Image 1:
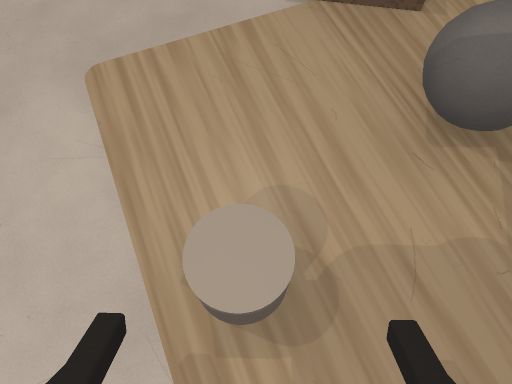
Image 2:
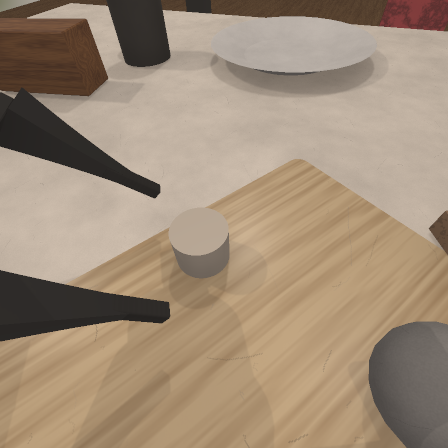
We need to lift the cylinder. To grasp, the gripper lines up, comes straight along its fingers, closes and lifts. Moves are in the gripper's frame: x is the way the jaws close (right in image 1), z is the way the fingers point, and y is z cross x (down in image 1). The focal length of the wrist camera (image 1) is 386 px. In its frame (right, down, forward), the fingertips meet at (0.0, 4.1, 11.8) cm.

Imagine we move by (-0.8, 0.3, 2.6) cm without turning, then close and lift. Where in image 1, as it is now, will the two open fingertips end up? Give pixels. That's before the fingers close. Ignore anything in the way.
(128, 283) and (342, 288)

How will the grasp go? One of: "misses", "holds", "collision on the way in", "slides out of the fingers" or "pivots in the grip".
holds
